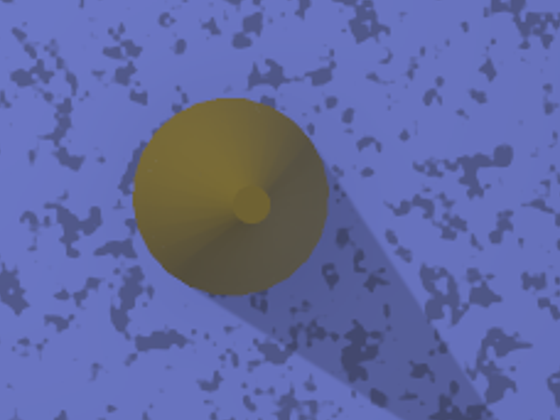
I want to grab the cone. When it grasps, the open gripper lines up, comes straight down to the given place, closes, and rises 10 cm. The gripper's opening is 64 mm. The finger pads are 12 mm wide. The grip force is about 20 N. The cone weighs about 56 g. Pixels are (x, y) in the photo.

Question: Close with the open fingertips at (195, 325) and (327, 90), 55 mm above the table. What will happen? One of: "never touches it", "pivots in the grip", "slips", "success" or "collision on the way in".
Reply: success
